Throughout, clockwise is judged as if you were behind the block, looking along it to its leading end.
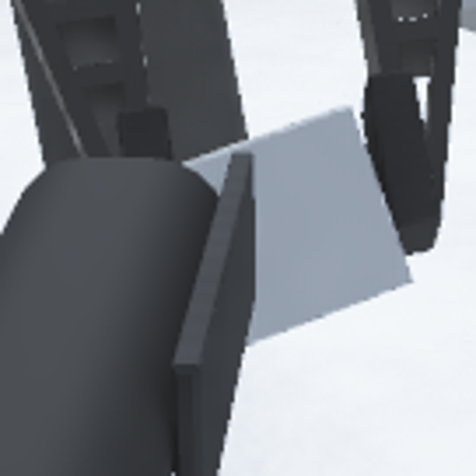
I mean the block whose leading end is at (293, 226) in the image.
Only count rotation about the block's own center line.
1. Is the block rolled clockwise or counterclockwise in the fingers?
clockwise
